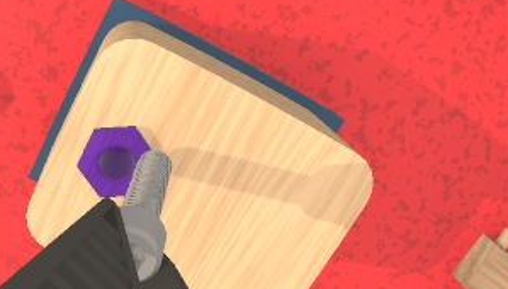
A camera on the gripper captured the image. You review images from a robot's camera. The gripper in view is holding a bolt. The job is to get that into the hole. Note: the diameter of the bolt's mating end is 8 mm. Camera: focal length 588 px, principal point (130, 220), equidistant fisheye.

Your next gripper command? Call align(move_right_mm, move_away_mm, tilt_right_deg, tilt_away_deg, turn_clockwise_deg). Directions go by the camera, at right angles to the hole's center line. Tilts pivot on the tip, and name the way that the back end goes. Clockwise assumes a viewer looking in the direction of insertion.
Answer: align(-8.7, 0.3, 10, -7, 0)
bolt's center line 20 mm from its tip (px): (141, 209)
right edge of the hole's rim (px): (134, 163)
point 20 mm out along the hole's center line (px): (115, 197)
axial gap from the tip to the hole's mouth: 1.9 mm
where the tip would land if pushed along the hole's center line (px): (154, 162)
